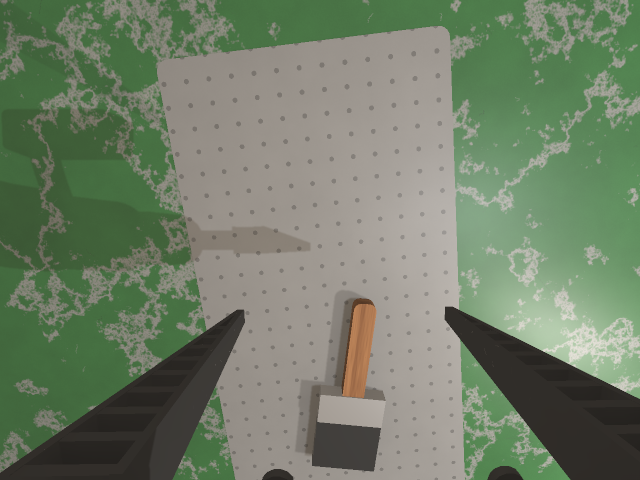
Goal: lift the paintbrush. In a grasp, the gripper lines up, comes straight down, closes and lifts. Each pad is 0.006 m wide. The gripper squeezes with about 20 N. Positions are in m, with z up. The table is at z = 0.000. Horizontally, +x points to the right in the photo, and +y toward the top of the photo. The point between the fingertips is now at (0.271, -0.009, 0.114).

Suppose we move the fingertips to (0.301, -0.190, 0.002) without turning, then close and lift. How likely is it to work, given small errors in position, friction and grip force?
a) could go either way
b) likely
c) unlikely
c

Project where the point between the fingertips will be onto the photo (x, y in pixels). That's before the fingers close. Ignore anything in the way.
(365, 451)
